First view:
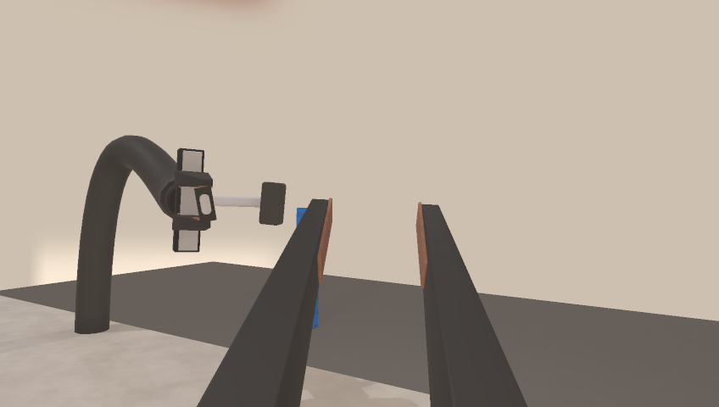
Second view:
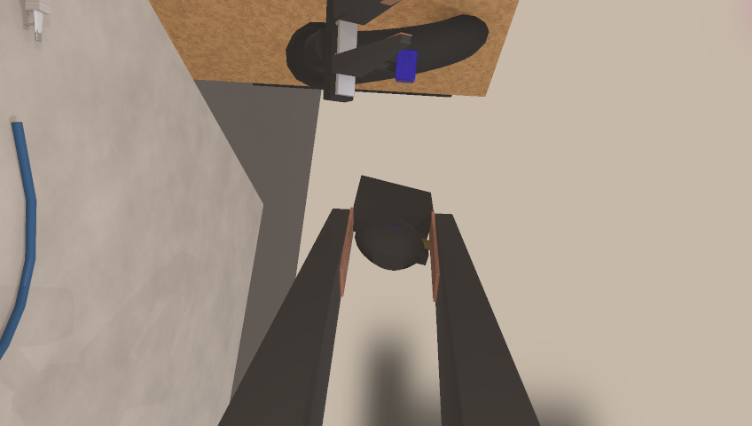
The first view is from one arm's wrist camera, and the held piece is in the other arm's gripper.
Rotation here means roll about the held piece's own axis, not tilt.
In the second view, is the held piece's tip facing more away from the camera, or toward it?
Away
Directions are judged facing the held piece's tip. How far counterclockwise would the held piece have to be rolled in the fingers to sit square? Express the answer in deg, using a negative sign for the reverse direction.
-12
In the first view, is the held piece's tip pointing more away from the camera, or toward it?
Toward
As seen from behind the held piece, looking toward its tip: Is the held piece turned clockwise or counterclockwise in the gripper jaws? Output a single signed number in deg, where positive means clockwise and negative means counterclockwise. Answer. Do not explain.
12
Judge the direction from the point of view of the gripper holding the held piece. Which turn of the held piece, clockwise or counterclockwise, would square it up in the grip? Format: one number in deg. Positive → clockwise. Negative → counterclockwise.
-12
